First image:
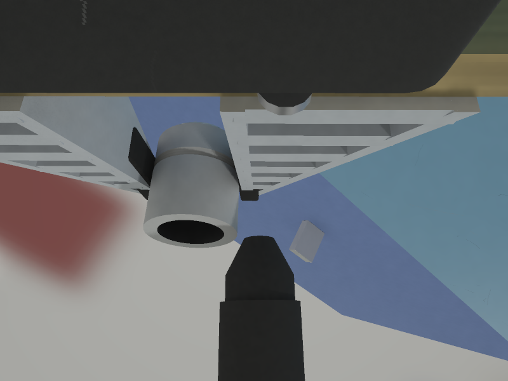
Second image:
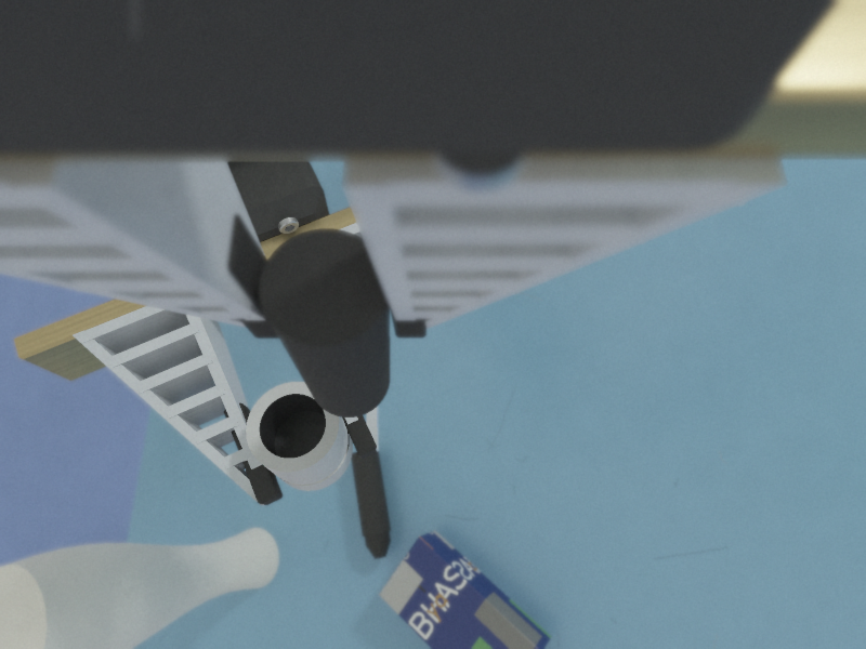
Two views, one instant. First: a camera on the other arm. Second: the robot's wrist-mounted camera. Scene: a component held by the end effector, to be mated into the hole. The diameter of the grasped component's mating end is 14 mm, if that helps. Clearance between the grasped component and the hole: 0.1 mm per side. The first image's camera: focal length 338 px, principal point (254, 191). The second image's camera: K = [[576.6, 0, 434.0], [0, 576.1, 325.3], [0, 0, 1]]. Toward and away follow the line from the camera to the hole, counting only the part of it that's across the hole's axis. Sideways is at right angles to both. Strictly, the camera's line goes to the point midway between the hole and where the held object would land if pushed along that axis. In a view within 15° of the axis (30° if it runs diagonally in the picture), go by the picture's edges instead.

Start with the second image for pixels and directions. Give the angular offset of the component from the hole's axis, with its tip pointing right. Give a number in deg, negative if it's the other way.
-0.4
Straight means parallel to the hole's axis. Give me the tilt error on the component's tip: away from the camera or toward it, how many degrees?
Away from the camera, 7.4°
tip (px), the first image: (259, 239)
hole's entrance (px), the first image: (191, 233)
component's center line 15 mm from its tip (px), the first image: (260, 314)
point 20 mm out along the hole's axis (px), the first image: (180, 332)
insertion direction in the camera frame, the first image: [0.01, -0.88, 0.47]
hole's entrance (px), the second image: (292, 425)
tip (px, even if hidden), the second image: (353, 392)
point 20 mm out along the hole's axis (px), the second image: (267, 394)
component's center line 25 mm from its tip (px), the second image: (345, 359)
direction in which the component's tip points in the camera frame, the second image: [-0.07, 0.34, 0.94]
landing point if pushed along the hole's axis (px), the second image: (354, 394)
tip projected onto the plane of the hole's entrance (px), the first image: (259, 232)
